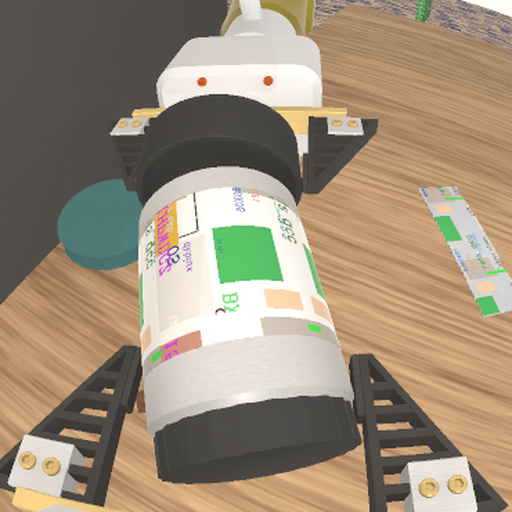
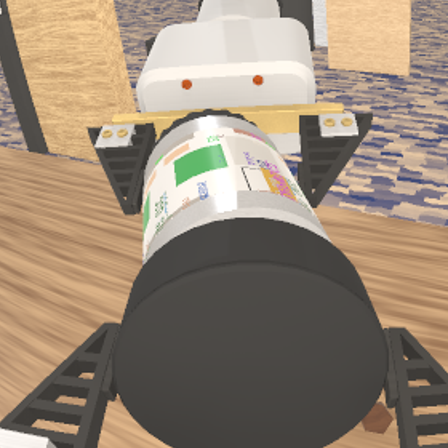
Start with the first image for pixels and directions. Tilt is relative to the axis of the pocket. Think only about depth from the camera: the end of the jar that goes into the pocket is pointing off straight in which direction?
Away from the camera
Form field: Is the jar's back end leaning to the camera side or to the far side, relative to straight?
The back end leans 7° to the camera side.
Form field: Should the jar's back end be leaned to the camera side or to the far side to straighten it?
The back end should be leaned 7° to the far side.
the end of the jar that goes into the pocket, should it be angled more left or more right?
right
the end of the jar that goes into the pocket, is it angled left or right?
left
